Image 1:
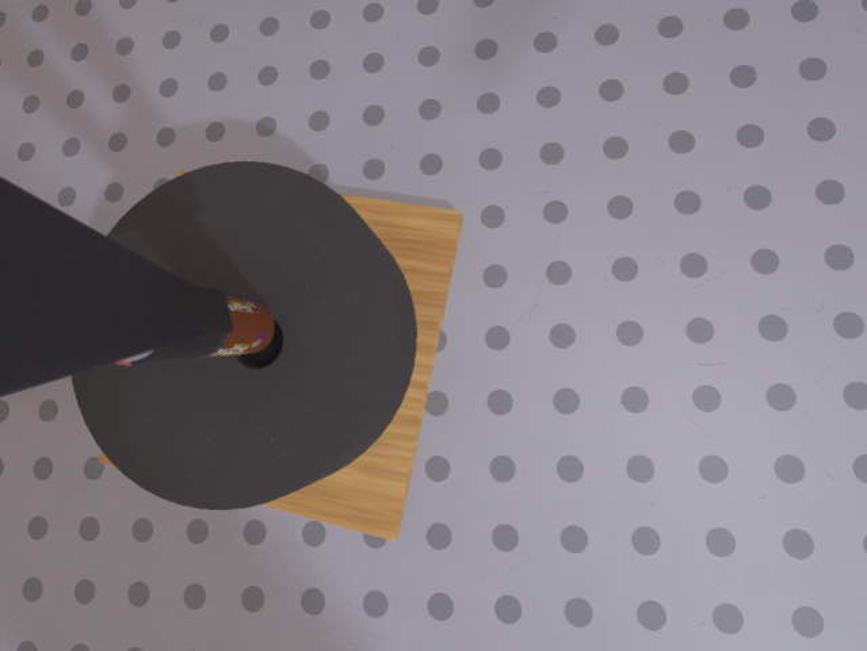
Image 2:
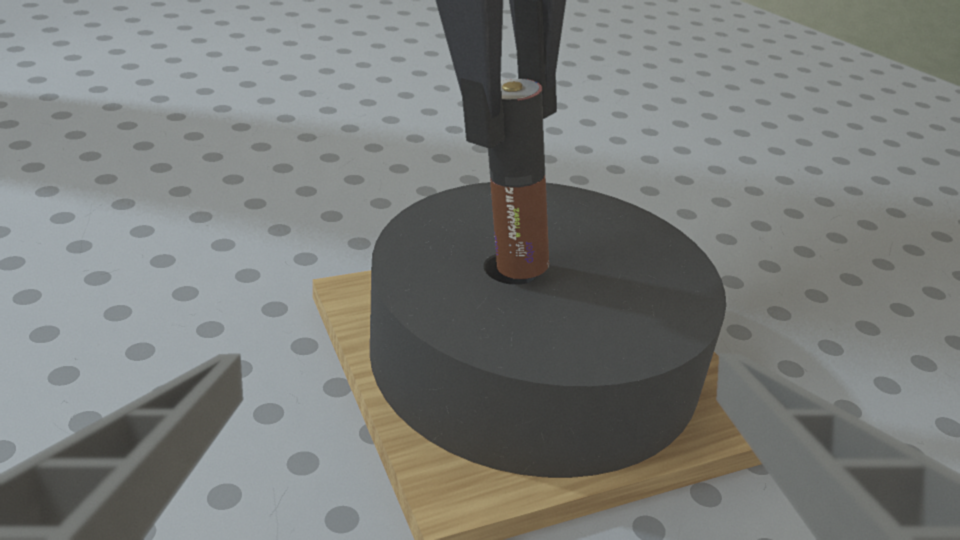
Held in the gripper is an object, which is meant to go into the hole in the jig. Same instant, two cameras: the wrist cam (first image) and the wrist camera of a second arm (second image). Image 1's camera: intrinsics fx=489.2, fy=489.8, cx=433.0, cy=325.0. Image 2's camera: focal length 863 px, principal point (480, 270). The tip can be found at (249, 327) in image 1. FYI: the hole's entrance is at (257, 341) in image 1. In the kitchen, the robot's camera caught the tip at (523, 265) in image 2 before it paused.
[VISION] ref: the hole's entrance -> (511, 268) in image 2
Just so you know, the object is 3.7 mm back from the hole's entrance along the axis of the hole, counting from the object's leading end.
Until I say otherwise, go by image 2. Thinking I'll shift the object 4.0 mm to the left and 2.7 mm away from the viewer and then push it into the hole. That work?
No. Tilt the object's rear end 9.7° to the right, pivoting on its tip. Then make that move, and push it straight in.
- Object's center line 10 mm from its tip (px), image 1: (236, 326)
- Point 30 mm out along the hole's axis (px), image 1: (206, 331)
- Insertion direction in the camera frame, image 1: [0.15, 0.13, 0.98]
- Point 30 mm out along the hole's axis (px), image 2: (520, 194)
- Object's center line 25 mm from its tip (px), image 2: (519, 202)
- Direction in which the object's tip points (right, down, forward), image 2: [0.08, 0.84, 0.54]
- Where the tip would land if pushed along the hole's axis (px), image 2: (521, 274)
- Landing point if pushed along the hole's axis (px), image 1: (254, 328)
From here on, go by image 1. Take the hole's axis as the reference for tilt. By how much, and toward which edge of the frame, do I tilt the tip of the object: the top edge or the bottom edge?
5.2° toward the bottom edge
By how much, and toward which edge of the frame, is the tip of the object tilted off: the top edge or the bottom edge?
5.2° toward the top edge
